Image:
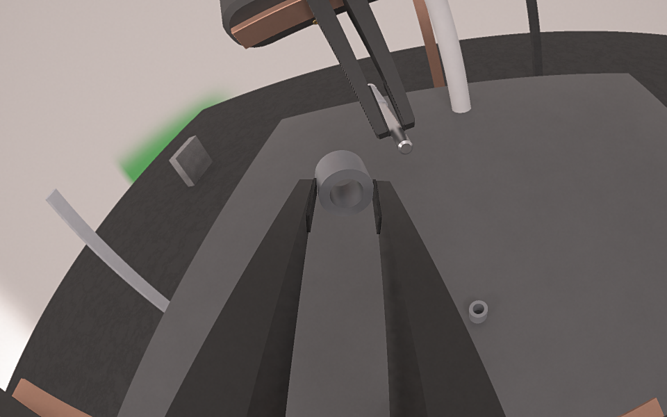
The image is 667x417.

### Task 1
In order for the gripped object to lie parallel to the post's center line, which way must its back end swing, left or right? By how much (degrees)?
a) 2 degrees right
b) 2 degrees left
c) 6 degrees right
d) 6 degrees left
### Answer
d
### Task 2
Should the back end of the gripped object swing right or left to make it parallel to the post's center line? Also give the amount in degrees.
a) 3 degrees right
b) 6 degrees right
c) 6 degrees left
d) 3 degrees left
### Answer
c
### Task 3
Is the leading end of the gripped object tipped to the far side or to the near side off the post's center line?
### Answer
Near side
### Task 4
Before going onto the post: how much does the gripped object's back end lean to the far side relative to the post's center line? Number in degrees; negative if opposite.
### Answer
5
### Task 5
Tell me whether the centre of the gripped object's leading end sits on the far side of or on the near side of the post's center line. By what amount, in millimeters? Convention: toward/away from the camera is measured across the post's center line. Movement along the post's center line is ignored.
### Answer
1.1 mm to the far side
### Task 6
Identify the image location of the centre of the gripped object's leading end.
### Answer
[340, 172]
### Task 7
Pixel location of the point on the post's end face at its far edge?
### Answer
[407, 153]
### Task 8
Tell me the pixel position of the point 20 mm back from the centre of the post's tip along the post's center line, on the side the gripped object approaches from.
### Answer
[418, 169]
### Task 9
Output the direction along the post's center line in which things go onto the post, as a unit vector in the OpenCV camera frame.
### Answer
[-0.02, -0.55, 0.83]
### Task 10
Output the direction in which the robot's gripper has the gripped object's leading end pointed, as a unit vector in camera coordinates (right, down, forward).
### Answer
[-0.14, -0.59, 0.80]
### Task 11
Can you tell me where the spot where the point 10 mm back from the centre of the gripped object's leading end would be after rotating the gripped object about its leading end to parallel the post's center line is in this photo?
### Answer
[341, 184]
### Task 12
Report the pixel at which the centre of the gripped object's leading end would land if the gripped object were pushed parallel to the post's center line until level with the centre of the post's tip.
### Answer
[339, 171]
